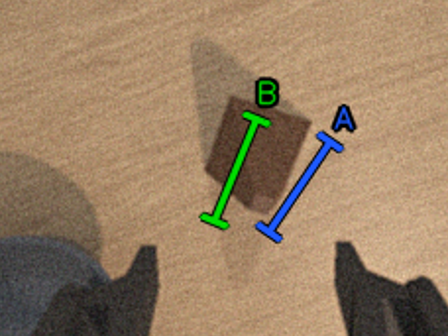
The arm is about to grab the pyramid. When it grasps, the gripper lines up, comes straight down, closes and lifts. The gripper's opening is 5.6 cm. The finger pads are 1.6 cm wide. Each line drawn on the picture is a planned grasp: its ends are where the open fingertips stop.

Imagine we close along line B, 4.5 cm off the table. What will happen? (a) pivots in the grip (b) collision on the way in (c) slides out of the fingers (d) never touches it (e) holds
e
